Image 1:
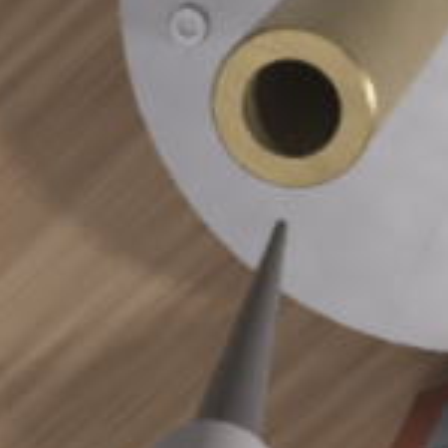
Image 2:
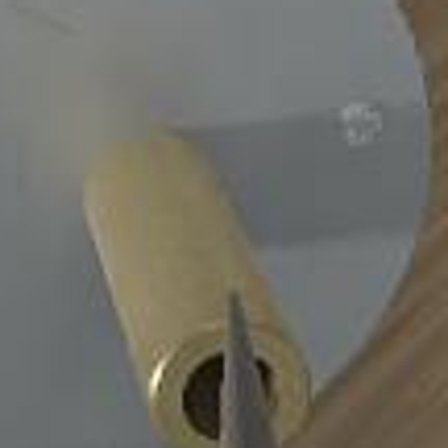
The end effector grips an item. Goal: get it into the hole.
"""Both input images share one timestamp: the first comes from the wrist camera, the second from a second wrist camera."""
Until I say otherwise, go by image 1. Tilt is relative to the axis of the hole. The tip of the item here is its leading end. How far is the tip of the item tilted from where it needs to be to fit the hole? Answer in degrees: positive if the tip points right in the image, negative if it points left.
-7°

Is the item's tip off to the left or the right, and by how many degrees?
The left, 7°
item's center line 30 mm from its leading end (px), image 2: [247, 440]

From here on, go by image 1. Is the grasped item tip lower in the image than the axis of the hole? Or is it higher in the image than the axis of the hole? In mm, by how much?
lower, 9.8 mm

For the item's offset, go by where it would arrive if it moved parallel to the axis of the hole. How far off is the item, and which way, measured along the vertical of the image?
9.8 mm toward the bottom

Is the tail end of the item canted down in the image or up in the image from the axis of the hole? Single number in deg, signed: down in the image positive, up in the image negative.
3

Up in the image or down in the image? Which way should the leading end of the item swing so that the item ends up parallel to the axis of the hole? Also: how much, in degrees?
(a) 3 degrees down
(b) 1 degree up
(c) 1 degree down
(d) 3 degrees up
a
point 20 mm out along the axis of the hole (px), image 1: [232, 179]
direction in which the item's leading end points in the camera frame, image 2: [-0.11, -0.36, 0.93]
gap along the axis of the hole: 1.3 mm
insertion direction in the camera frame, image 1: [0.27, -0.36, 0.89]
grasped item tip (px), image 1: [281, 225]
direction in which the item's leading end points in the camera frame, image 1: [0.14, -0.41, 0.90]
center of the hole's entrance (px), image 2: [231, 397]
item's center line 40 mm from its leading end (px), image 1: [224, 434]
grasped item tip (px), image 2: [233, 297]
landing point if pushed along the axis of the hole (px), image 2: [230, 291]
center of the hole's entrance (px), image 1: [291, 108]
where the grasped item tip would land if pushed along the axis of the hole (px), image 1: [285, 220]
